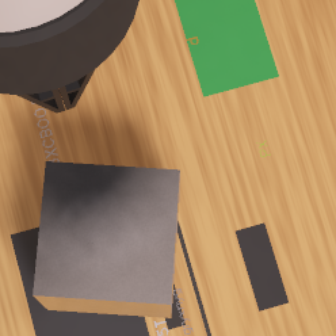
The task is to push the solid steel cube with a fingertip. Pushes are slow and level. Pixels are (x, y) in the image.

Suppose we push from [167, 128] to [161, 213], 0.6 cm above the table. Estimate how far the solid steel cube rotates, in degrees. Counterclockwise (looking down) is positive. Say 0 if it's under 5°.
-14
